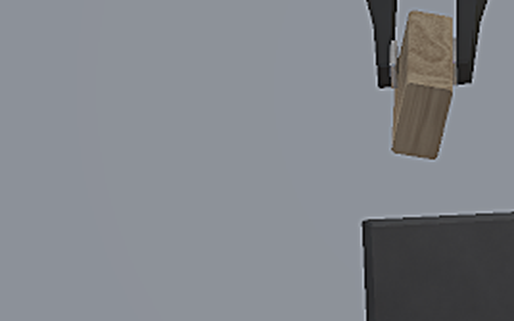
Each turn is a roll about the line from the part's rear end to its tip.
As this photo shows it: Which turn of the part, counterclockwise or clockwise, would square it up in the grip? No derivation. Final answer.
Counterclockwise
